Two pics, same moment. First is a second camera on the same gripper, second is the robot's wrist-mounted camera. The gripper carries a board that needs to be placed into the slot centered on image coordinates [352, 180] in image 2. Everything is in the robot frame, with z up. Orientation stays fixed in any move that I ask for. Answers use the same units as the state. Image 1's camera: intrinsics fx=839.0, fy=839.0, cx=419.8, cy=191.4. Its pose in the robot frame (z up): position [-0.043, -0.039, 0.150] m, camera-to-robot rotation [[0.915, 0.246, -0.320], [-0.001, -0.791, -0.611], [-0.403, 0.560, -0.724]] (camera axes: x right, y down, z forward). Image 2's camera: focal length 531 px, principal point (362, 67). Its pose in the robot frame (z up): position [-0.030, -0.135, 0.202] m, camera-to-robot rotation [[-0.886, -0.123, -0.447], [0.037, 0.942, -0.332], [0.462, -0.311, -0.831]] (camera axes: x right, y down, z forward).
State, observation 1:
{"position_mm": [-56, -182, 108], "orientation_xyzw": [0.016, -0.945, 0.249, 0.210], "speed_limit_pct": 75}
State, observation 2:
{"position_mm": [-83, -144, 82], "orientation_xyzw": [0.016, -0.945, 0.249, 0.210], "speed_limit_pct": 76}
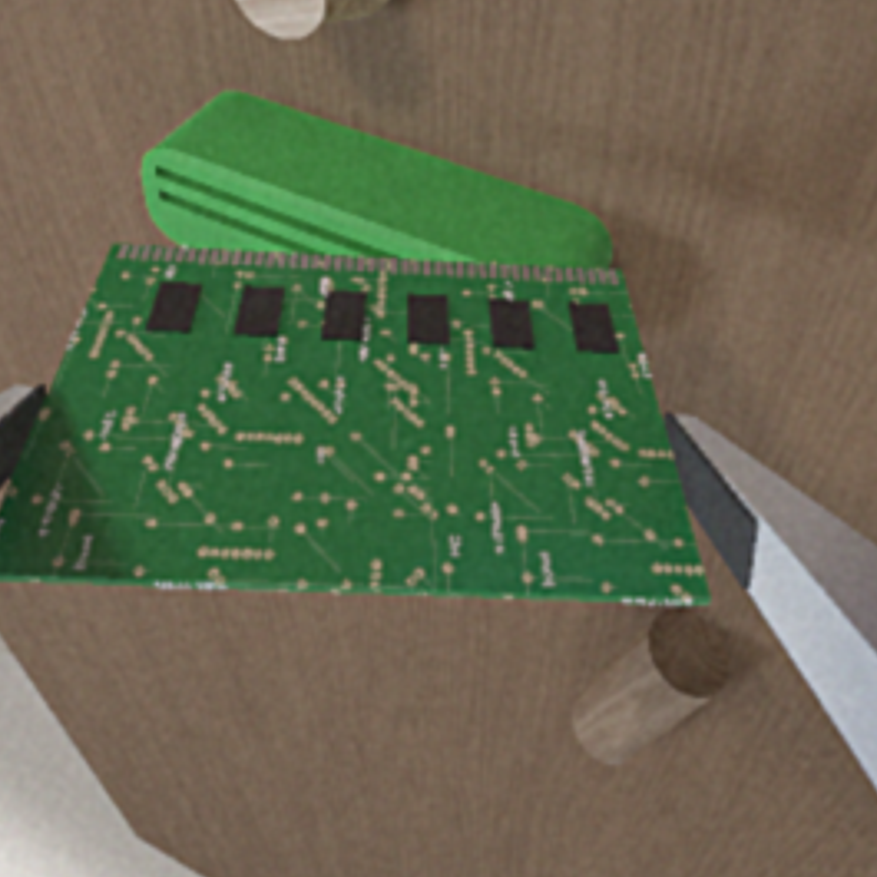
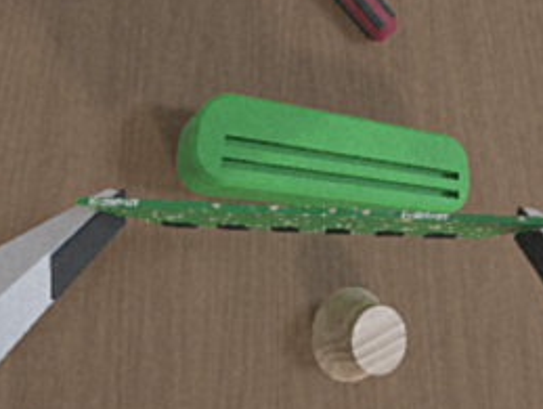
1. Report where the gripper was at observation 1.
[-56, -182, 108]
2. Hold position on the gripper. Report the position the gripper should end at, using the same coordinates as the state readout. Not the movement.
[-83, -144, 82]
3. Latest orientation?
[0.016, -0.945, 0.249, 0.210]
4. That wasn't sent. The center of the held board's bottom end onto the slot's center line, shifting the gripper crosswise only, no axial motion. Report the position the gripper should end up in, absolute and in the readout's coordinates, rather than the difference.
[-103, -162, 82]
